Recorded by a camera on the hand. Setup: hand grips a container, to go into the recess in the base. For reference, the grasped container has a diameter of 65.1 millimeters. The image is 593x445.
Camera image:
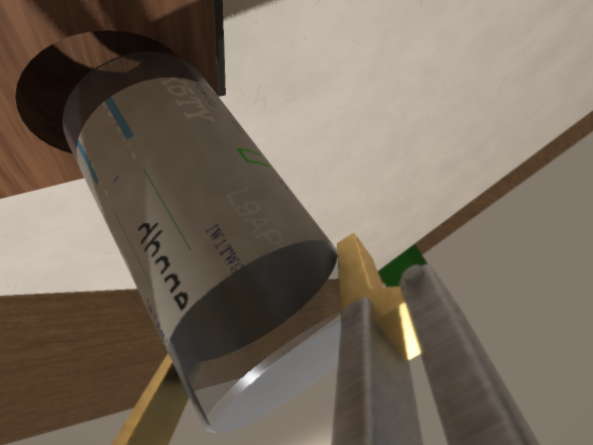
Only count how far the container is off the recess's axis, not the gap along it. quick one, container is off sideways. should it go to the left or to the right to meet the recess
to the left
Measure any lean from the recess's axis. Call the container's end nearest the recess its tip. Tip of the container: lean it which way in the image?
Right
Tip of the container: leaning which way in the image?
Left
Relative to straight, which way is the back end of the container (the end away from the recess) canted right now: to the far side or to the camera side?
Camera side
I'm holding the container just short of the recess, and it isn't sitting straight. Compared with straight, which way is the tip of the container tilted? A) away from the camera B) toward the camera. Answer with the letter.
A
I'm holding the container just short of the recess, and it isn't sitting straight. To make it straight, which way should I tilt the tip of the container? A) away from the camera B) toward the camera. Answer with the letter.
B
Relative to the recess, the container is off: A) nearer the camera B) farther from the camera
B
